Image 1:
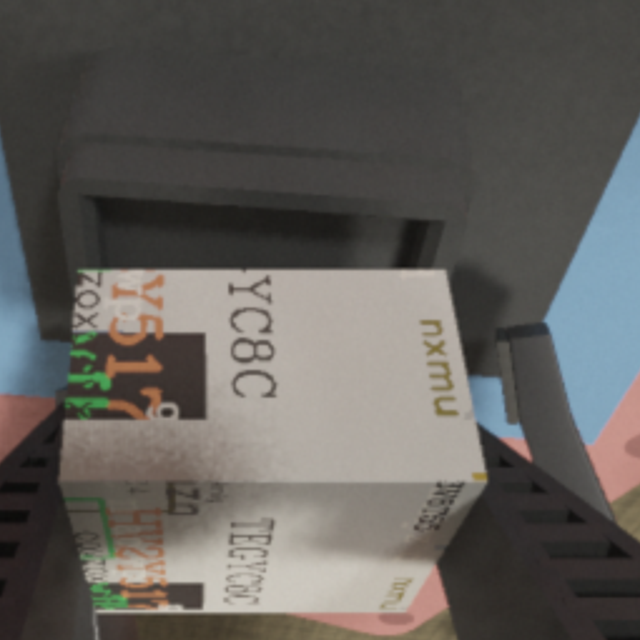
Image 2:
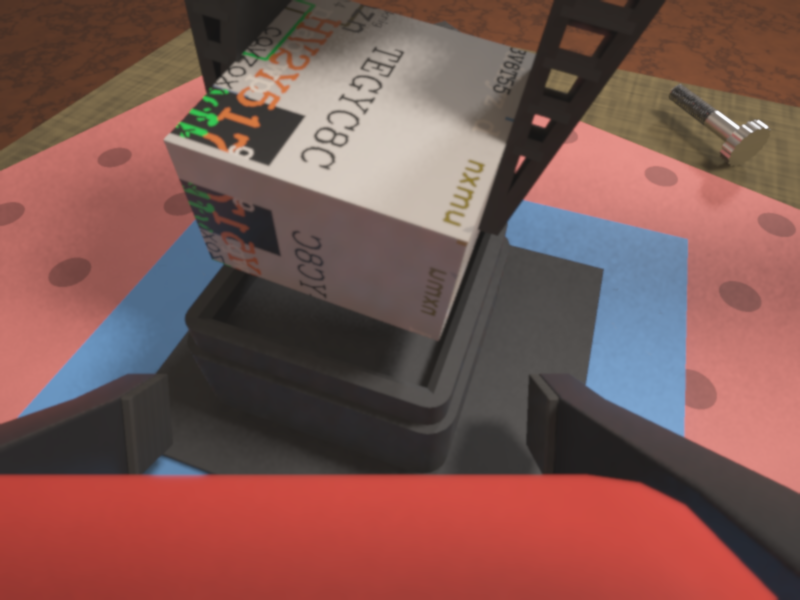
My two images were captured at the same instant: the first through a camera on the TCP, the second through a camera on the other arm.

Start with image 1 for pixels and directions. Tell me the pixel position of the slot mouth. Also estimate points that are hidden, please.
x=250, y=324

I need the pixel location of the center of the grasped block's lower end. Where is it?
x=251, y=366

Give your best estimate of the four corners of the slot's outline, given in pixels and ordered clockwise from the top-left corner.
x=91, y=204, x=430, y=228, x=376, y=420, x=112, y=397

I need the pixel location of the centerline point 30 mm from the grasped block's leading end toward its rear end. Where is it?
x=259, y=533

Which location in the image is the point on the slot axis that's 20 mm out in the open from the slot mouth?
x=242, y=414

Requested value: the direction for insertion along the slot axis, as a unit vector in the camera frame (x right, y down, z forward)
[0.10, -0.76, 0.64]

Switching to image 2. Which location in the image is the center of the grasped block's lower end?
x=368, y=213

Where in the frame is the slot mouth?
x=359, y=264

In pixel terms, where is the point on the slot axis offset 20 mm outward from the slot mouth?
x=355, y=204

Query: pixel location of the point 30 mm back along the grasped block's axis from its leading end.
x=371, y=110

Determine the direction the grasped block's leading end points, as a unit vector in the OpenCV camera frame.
[-0.08, 0.52, 0.85]

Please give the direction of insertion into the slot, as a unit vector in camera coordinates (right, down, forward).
[-0.02, 0.62, 0.79]

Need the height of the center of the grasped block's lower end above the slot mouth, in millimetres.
13.4 mm

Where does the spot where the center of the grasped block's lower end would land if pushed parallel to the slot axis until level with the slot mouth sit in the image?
x=370, y=251

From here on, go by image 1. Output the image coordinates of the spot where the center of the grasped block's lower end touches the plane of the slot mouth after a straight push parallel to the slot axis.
x=256, y=307

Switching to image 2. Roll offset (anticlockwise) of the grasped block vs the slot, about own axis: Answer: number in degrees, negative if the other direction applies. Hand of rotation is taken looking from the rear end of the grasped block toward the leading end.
0

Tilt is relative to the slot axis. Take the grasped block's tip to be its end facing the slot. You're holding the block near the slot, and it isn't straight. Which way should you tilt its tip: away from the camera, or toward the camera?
toward

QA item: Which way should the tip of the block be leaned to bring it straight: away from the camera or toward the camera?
The tip should be leaned 7° toward the camera.

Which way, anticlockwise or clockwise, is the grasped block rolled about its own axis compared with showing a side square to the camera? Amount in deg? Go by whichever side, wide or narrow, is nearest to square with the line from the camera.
clockwise, 21 deg

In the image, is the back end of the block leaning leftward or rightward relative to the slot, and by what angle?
Rightward, 3°

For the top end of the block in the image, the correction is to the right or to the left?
left

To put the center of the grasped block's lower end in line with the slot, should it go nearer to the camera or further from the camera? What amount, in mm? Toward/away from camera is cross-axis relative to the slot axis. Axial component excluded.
nearer, 4.3 mm

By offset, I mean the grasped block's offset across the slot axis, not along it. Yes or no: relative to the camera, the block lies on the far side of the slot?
Yes

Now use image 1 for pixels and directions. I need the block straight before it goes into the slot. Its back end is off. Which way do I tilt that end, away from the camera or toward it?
Toward the camera.

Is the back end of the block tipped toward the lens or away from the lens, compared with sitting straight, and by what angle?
Away from the lens, 5°
